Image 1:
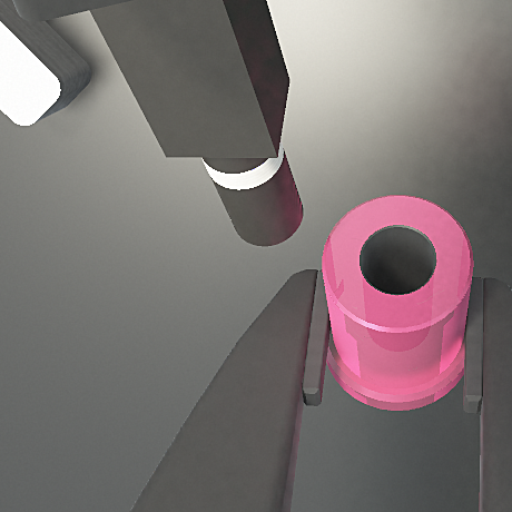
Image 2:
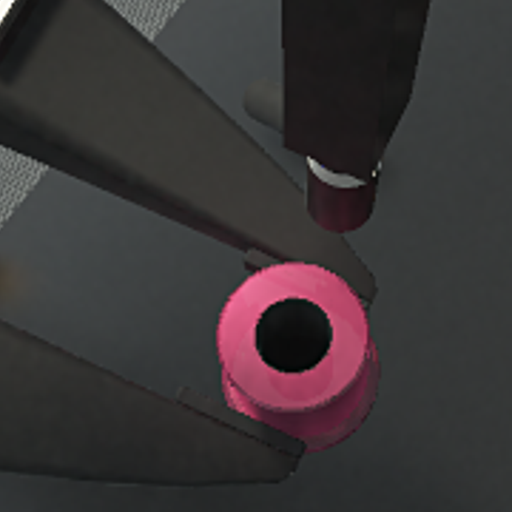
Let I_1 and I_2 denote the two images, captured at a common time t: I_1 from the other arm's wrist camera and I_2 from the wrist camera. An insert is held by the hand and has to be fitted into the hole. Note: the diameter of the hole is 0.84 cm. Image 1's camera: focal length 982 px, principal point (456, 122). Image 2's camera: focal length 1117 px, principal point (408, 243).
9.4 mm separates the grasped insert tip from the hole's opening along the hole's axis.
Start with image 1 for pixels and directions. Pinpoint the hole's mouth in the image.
(398, 259)
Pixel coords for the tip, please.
(269, 216)
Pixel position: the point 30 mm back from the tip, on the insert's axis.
(195, 33)
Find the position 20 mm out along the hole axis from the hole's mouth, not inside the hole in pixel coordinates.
(397, 169)
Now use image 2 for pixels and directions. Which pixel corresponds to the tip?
(340, 202)
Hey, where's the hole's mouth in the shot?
(293, 335)
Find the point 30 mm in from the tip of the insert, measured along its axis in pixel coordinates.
(355, 54)
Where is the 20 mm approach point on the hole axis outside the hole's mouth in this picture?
(283, 286)
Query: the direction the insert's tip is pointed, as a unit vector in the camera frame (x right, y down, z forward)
[-0.10, 0.37, 0.92]
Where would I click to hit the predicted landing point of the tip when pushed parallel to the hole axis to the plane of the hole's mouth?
(340, 230)
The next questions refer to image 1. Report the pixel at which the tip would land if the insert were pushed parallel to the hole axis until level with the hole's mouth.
(278, 255)
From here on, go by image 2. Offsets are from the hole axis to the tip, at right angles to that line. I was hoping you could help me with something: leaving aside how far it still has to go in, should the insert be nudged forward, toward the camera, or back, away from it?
forward
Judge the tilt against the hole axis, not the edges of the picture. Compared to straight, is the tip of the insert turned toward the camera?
Yes
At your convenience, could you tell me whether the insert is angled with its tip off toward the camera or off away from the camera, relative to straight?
Toward
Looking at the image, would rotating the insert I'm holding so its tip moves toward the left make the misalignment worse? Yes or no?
Yes
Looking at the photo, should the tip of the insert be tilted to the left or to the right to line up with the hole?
To the right.
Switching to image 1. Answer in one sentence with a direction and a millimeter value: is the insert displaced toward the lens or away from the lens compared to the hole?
It is displaced 3 mm away from the lens.
